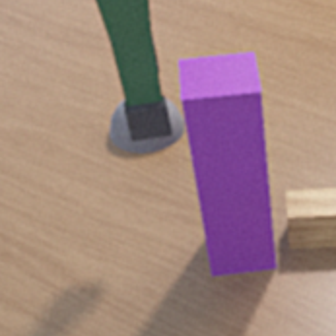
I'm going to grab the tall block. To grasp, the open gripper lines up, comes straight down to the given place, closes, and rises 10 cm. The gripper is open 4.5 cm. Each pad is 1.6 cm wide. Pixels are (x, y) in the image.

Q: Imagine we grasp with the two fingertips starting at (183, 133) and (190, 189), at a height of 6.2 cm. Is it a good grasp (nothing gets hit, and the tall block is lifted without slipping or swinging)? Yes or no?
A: Yes
